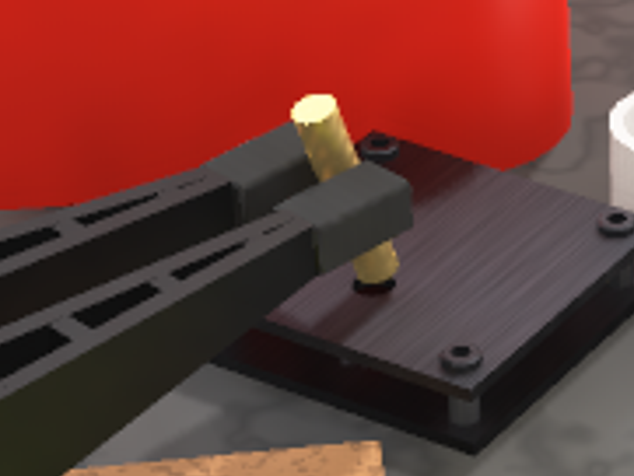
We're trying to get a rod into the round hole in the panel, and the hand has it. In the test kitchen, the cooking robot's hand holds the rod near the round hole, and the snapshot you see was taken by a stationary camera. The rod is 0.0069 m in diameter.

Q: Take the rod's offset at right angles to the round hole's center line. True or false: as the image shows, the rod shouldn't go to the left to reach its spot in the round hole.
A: False
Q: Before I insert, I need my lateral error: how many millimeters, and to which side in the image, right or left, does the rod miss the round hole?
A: 0.9 mm, right
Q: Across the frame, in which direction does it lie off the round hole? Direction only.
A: right
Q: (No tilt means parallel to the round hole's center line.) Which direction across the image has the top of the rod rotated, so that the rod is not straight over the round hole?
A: Left
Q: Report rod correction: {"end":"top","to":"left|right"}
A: {"end":"top","to":"right"}
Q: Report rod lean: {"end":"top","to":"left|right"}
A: {"end":"top","to":"left"}
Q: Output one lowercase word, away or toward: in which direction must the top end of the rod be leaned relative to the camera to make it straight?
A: away
